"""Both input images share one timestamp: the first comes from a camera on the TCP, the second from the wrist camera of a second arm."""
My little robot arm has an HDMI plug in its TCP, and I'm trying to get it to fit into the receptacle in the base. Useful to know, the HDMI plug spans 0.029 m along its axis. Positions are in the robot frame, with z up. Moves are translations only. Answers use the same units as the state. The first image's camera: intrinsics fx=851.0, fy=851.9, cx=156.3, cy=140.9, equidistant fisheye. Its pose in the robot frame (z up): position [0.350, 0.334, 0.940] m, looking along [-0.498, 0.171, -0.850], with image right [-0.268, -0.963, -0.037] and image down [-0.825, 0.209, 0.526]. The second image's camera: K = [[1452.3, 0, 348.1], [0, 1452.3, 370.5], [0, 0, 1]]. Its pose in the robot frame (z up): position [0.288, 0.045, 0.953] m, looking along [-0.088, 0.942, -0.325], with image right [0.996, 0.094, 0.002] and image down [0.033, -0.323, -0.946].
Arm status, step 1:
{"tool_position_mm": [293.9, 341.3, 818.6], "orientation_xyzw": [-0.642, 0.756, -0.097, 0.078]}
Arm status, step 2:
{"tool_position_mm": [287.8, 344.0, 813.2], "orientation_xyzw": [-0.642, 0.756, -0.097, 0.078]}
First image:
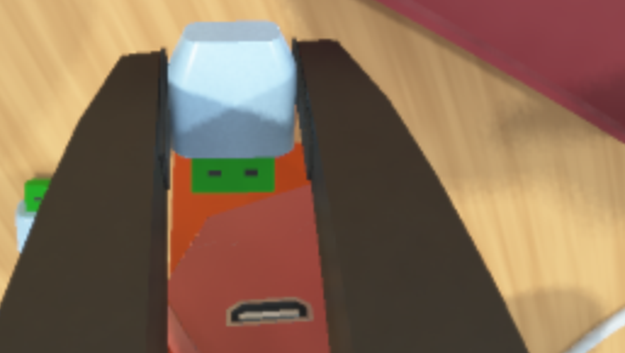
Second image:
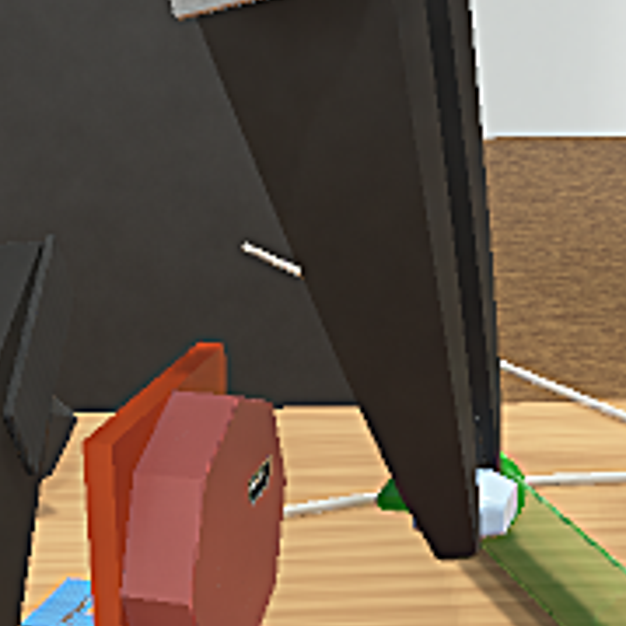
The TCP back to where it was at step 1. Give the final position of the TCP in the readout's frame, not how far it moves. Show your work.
Now at [287.8, 344.0, 813.2]
Move by [6.1, -2.7, 5.4]
x: 287.8 + 6.1 = 293.9
y: 344.0 - 2.7 = 341.3
z: 813.2 + 5.4 = 818.6
So: [293.9, 341.3, 818.6]
